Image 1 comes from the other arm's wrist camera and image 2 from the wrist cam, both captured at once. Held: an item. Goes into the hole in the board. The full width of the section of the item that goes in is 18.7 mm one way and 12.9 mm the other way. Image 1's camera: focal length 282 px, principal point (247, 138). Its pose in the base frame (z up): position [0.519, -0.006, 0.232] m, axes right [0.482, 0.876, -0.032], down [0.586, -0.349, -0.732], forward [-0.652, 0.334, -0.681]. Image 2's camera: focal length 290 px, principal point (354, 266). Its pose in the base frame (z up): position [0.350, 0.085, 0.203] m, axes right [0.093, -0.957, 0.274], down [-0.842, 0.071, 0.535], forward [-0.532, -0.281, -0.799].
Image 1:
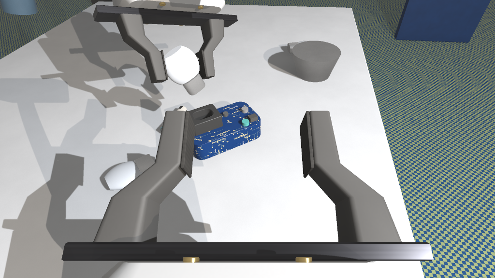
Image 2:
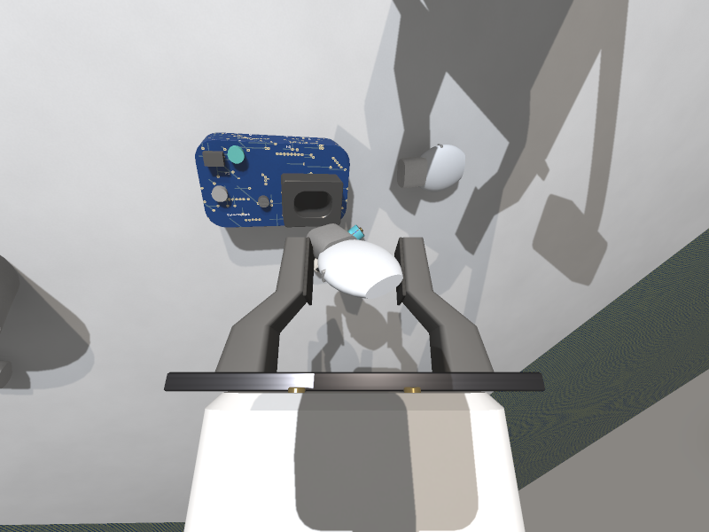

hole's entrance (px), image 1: (203, 114)
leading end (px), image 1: (196, 88)
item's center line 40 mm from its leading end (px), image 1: (175, 56)
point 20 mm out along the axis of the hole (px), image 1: (200, 97)
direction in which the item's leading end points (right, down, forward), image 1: [0.32, 0.56, 0.76]
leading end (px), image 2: (322, 237)
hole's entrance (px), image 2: (313, 204)
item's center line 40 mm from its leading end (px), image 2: (376, 279)
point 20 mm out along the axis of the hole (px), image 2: (320, 220)
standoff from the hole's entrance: 0.0276 m
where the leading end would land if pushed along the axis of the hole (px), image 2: (313, 214)
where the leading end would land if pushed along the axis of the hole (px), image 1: (200, 111)

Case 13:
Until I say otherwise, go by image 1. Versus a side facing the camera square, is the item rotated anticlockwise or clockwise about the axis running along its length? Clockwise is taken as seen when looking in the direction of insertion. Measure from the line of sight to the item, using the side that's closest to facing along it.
anticlockwise

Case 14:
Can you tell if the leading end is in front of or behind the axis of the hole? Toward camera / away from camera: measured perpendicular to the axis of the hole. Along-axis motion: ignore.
behind

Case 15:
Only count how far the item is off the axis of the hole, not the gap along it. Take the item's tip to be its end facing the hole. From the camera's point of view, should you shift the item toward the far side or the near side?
The near side

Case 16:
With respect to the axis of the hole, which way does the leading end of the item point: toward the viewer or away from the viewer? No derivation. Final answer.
away

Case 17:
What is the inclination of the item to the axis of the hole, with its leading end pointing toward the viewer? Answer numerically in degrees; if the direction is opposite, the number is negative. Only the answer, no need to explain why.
-7

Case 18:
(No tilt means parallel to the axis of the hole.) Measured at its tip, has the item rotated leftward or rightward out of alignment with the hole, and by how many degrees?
Rightward, 19°

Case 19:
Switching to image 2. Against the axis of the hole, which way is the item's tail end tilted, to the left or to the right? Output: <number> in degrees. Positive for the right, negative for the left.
19

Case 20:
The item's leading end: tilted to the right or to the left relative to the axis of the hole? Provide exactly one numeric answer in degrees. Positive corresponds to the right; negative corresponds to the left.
-19

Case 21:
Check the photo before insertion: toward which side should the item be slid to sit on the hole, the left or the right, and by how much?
The right, 2.2 mm

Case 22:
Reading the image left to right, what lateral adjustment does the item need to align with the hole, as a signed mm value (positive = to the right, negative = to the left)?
+2.2 mm

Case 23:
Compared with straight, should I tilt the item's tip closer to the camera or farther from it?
Farther from the camera.

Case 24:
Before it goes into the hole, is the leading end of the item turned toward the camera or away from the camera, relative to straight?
toward
